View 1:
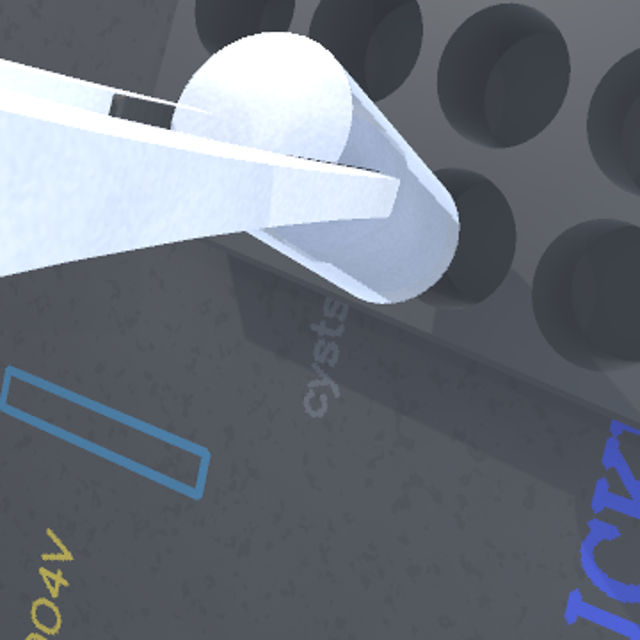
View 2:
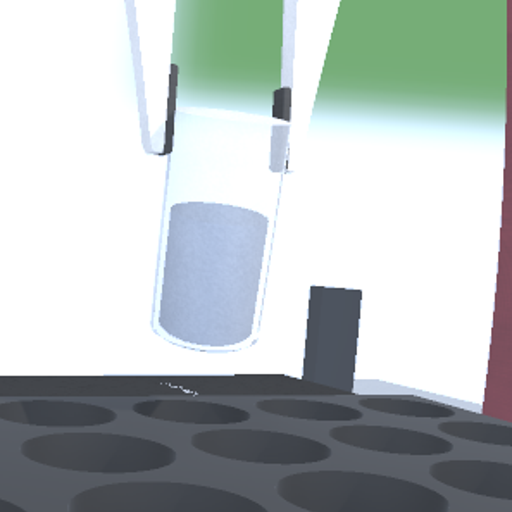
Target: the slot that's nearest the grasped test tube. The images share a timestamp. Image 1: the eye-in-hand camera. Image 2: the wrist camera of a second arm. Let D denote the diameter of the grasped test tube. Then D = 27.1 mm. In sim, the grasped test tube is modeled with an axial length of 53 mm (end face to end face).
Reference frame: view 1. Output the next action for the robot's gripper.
Tilt the grasped test tube's back end 15 deg toward the bottom of the picture and 9 deg away from the viewer, pivoting on its tip. Shift the grasped test tube 2.5 mm toward the viewer. Then push it straight in.
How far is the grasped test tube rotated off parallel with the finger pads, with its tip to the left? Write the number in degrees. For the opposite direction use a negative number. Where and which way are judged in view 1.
5
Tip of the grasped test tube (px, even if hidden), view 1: [392, 235]
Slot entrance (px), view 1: [450, 238]
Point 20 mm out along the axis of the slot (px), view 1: [402, 234]
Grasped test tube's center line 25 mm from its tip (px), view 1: [340, 191]
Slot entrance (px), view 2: [191, 411]
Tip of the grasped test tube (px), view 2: [204, 332]
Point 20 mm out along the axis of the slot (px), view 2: [197, 330]
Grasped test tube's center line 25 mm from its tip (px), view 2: [217, 234]
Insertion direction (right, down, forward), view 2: [-0.07, 0.99, 0.14]
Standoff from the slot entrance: 19.6 mm
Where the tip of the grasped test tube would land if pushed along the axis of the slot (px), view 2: [198, 410]
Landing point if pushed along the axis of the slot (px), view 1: [439, 239]
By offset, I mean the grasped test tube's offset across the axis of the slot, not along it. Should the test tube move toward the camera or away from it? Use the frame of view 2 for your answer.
toward
